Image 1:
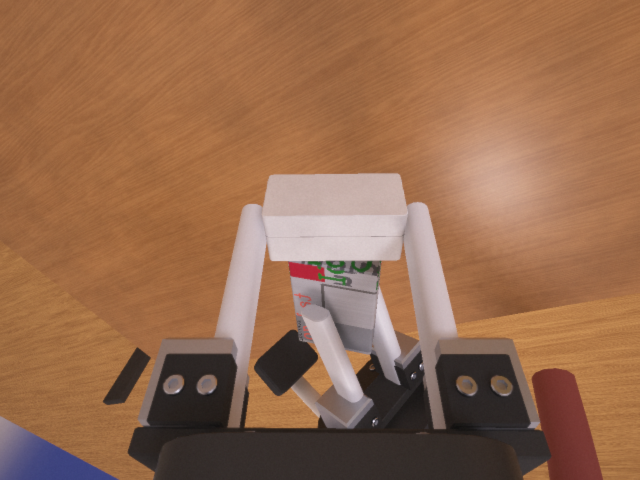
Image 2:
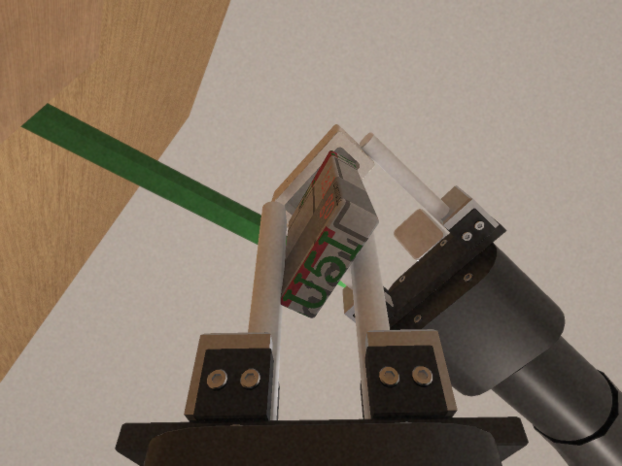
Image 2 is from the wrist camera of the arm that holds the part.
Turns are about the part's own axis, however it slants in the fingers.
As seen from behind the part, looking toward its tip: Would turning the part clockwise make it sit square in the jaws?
No
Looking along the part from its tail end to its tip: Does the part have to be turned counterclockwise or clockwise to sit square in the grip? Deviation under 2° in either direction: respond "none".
Counterclockwise
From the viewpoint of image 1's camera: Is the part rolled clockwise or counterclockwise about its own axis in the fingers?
Counterclockwise
